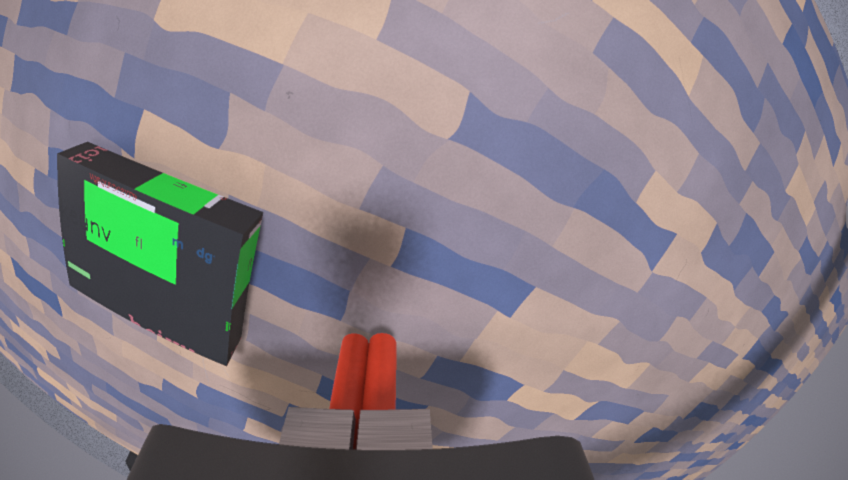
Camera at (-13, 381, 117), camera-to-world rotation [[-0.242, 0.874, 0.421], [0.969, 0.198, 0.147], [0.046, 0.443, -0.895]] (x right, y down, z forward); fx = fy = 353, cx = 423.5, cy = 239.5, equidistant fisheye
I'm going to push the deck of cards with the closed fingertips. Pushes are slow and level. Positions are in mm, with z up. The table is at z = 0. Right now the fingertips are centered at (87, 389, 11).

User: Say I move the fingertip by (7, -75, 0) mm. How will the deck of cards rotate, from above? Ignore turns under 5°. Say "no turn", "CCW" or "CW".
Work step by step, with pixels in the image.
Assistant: The push goes from (369, 342) to (200, 315).
In the image, it goes mostly left.
The center of mass is at (144, 254).
The push's line passes below the center of mass.
Pushing left, below the center of mass, turns it clockwise.
Answer: CW

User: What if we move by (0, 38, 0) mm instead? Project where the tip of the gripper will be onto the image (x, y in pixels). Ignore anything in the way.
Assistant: (458, 356)

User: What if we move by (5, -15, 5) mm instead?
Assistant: (329, 353)

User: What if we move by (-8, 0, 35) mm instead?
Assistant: (365, 397)

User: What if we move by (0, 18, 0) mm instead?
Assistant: (412, 349)
